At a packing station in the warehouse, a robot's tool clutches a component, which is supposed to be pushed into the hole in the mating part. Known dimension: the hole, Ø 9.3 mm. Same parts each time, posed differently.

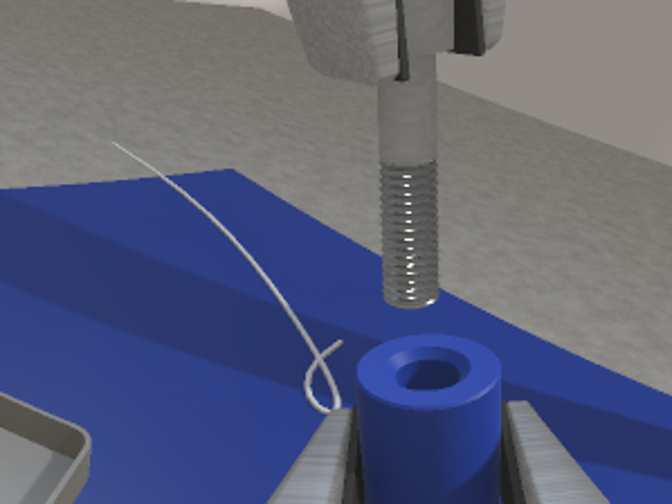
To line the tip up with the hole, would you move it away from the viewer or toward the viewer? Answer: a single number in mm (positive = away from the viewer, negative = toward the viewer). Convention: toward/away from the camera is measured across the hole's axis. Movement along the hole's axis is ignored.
-2.2

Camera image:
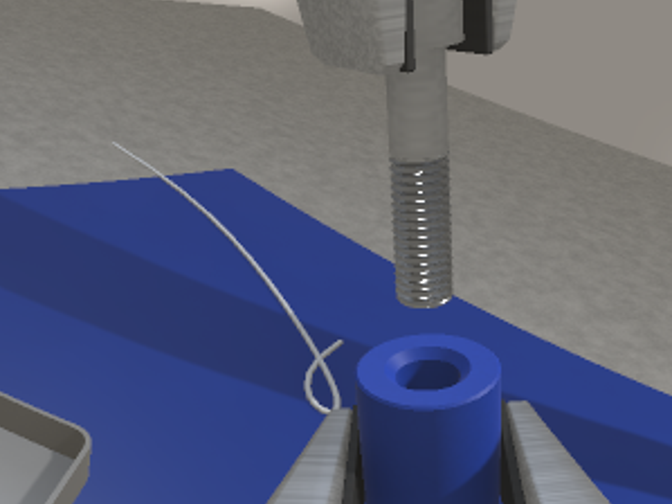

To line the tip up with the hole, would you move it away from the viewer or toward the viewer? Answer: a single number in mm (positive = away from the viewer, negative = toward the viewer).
0.0

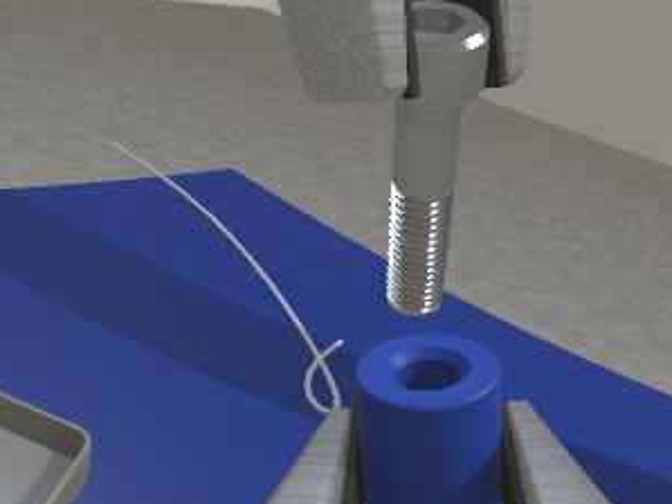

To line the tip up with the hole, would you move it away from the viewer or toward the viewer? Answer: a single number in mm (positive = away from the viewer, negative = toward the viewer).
-1.7

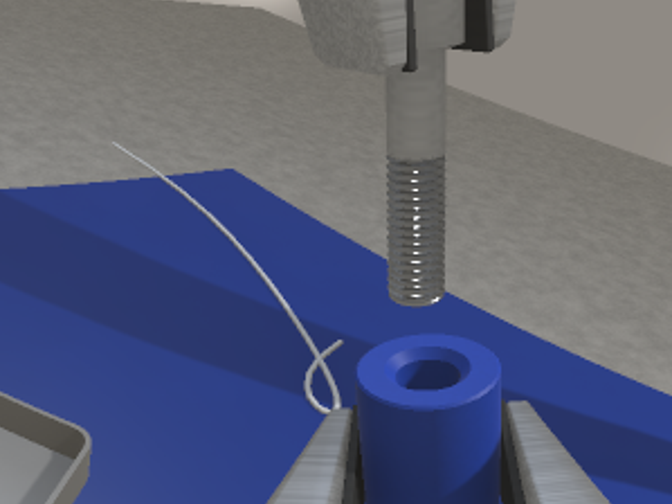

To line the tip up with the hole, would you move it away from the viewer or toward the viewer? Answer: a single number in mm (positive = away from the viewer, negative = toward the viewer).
-0.9

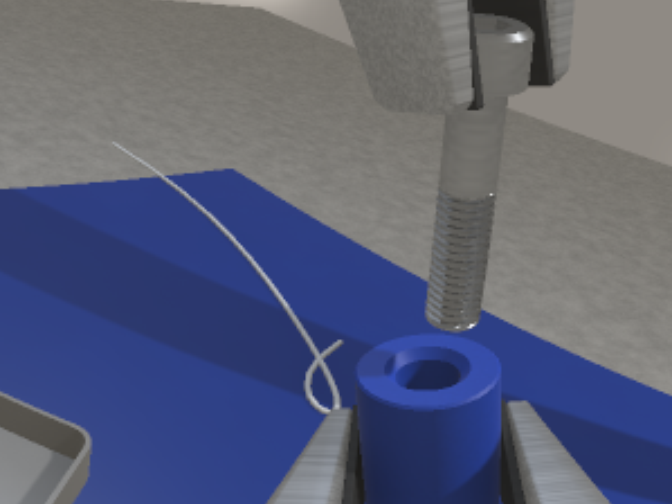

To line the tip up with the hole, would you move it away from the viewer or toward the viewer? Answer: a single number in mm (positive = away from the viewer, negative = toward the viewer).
-2.5

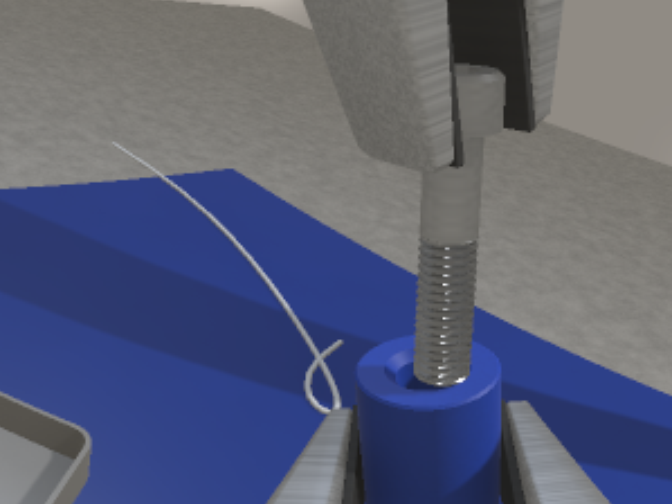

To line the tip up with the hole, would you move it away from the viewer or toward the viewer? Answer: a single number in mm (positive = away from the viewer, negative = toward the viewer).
2.9

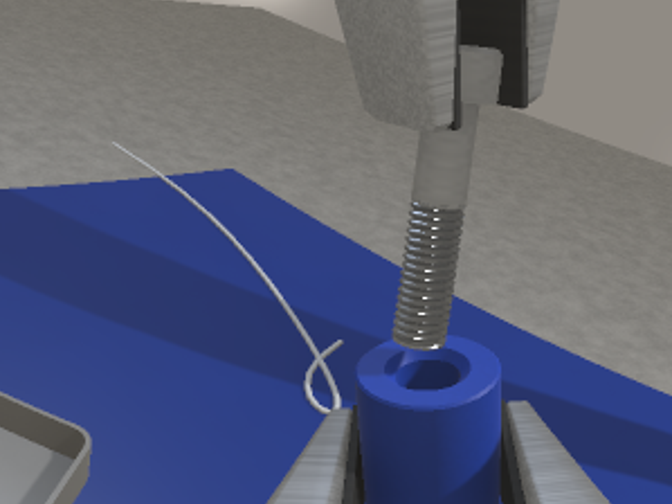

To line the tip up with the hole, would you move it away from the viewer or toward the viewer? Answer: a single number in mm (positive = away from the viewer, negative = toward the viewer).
-2.3

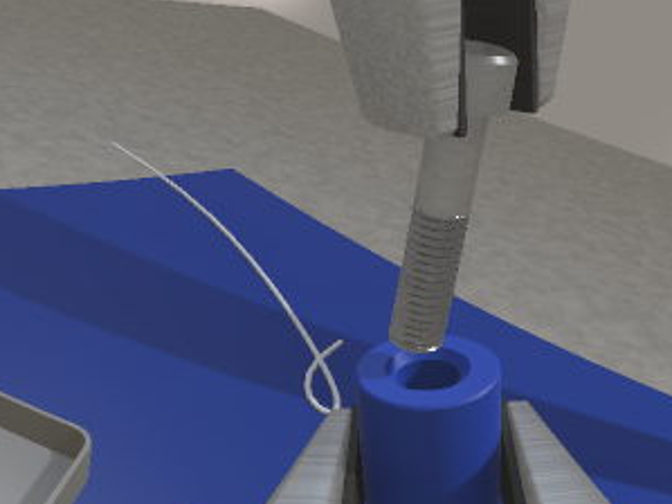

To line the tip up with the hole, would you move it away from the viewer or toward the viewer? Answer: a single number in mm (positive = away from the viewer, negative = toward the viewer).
-1.4
